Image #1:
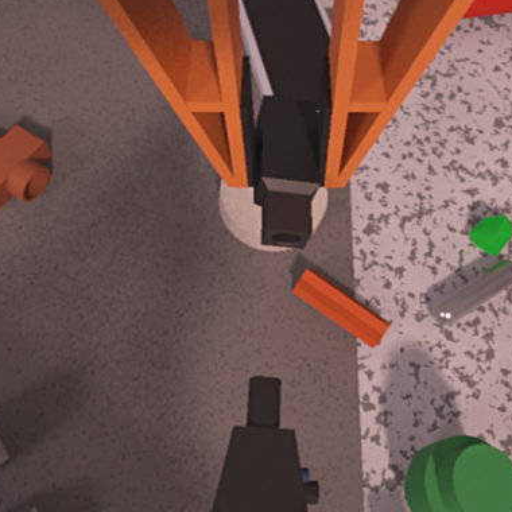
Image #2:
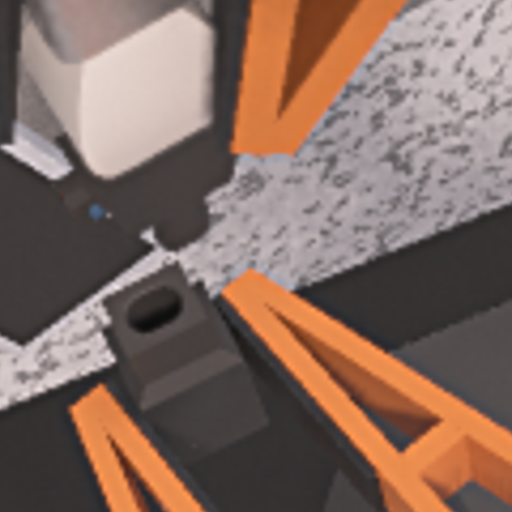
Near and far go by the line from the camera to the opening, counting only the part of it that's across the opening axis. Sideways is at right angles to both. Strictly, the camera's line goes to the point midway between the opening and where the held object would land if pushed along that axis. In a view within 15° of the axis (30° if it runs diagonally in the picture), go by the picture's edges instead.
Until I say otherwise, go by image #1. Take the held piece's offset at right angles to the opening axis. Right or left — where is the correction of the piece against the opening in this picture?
Right
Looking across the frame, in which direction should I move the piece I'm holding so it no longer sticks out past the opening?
To the right.
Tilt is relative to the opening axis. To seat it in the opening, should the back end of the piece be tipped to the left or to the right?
right
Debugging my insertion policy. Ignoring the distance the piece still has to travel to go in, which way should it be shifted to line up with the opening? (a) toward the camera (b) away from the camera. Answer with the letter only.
b
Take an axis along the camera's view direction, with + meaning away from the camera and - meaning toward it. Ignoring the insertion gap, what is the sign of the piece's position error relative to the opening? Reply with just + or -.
-
